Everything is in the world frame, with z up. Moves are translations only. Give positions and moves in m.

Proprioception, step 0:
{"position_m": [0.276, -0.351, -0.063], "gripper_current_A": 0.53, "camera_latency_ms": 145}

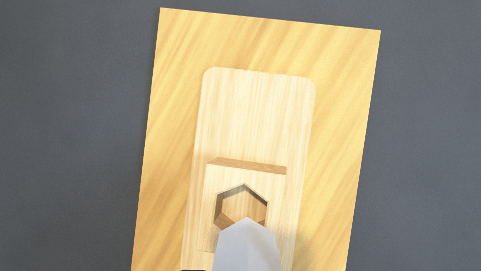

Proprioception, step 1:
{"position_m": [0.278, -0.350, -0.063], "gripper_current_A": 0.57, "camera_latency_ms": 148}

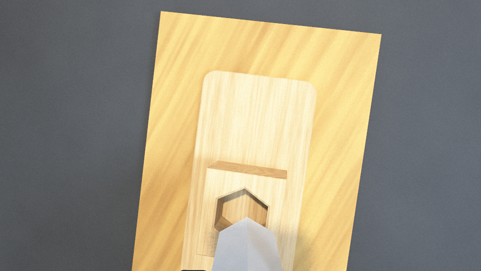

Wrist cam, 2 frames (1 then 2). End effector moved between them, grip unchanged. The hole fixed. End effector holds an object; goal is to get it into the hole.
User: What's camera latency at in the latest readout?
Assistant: 148 ms

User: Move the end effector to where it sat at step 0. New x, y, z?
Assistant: [0.276, -0.351, -0.063]
